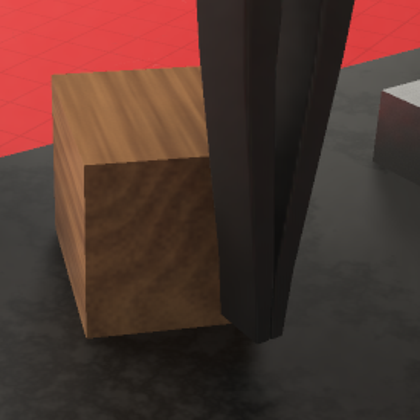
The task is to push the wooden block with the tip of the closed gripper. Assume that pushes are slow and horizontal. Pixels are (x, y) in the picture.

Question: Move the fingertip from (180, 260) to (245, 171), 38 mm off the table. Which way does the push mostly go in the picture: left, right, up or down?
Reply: up

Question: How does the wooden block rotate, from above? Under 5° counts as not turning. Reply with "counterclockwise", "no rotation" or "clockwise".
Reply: counterclockwise
